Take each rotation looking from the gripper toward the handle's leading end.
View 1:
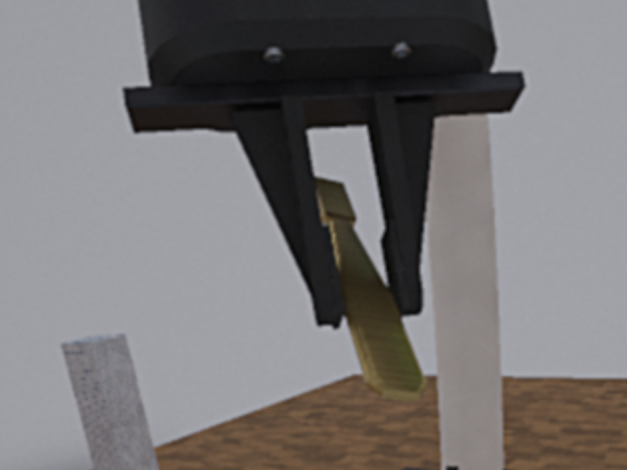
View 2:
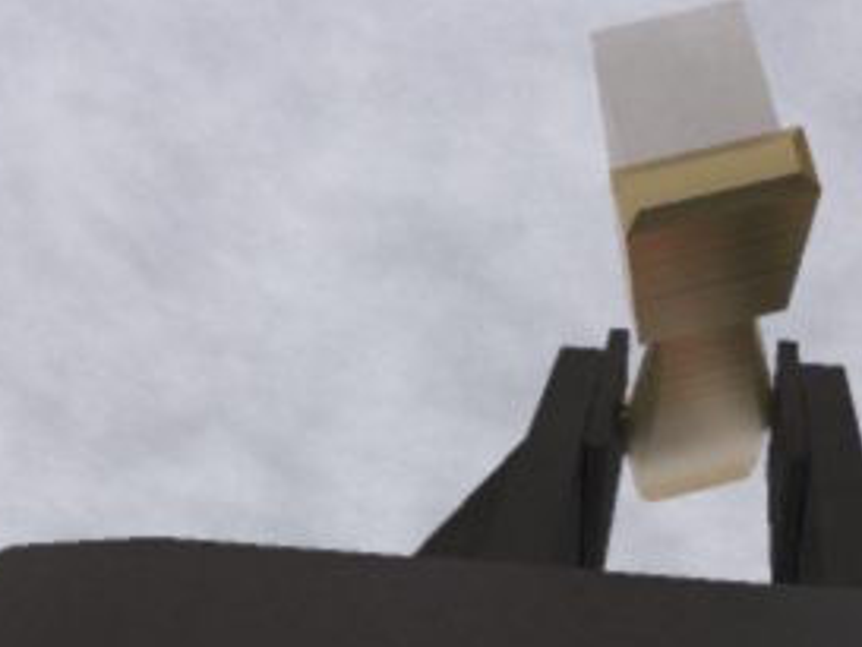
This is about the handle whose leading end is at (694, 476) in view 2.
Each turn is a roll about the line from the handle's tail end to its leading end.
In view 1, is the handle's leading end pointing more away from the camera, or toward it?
toward
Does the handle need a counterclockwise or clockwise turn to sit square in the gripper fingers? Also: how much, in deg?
18.2 deg clockwise
